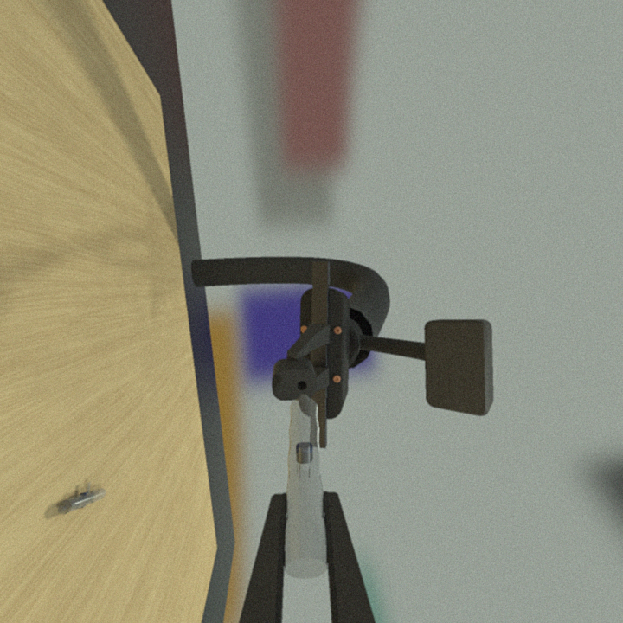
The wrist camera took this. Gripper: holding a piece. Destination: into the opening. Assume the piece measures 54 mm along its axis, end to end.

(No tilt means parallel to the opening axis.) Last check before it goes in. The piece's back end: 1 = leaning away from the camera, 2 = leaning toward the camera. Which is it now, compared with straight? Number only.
1
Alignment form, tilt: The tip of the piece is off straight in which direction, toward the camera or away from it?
The tip is off straight by 17° toward the camera.
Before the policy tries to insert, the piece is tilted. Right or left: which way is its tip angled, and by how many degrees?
Right, 5 degrees
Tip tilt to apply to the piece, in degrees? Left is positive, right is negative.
+5°
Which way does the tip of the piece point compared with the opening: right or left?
Right
